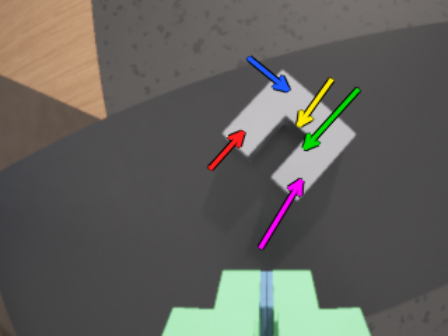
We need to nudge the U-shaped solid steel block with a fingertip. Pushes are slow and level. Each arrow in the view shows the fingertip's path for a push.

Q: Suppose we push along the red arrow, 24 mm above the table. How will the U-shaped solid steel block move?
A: It slides, and turns clockwise by about 20° (seen from above).
